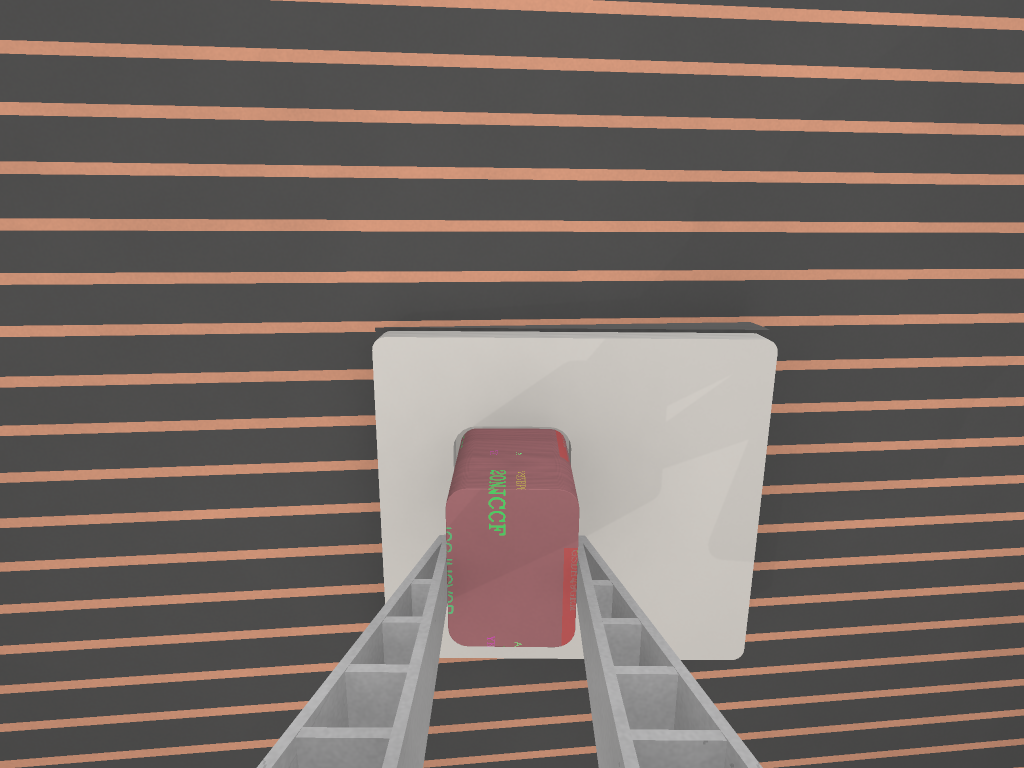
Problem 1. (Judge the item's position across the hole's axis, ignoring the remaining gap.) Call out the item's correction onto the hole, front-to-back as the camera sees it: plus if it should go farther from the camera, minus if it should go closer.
+1.6 mm
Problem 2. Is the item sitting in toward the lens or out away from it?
in
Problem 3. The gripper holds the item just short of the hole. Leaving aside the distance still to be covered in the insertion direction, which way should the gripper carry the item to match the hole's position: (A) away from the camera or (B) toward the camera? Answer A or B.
A
